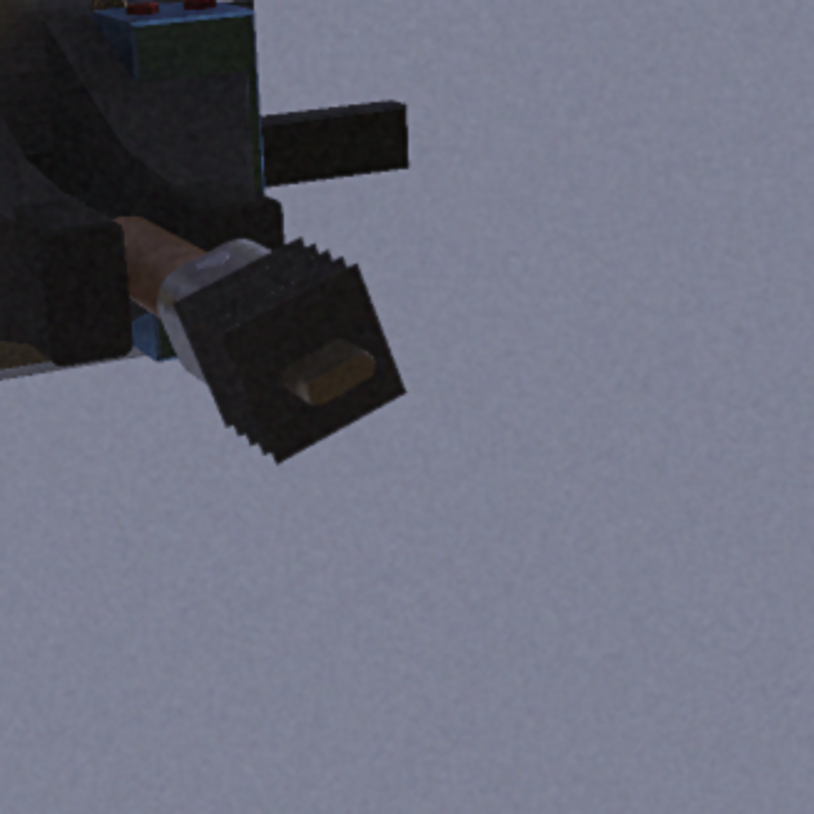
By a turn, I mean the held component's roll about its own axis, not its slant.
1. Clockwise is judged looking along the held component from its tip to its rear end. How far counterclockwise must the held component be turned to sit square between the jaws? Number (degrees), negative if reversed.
-18.9

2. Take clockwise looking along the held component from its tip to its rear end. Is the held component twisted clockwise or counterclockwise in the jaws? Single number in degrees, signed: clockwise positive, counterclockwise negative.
-18.9
